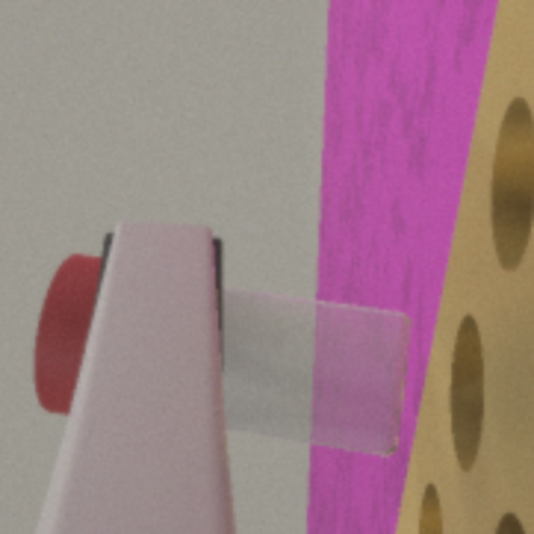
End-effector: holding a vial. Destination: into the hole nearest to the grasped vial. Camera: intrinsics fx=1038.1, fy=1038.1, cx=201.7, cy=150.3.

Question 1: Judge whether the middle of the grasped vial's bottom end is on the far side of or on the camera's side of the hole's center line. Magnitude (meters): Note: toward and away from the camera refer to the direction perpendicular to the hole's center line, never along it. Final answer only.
0.002 m to the camera's side
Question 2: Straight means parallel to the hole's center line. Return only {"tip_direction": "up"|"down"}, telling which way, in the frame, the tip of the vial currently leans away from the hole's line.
{"tip_direction": "down"}
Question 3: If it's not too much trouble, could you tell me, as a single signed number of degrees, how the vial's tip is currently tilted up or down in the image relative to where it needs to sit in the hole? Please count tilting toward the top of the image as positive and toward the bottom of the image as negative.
-4.7°
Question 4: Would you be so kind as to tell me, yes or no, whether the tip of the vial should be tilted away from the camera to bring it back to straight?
Yes
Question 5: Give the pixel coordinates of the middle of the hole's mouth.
[466, 392]
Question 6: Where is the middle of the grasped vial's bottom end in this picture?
[404, 384]
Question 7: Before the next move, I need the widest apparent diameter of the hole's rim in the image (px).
158
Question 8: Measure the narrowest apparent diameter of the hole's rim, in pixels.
34
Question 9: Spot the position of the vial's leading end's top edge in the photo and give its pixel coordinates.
[411, 321]
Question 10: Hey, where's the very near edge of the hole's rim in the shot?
[484, 393]
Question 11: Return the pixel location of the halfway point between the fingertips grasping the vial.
[160, 326]
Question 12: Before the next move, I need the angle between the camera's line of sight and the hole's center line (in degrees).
77.8
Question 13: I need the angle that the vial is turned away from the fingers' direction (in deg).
103.3
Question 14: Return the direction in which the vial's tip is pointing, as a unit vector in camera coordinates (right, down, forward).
[0.97, 0.11, -0.23]
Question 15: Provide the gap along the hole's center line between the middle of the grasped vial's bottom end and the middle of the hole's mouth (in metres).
0.008
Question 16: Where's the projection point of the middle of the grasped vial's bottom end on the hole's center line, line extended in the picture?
[401, 387]
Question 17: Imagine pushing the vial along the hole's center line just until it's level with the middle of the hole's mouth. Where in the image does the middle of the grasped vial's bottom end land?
[470, 389]
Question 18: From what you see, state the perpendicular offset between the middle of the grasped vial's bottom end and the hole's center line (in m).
0.002
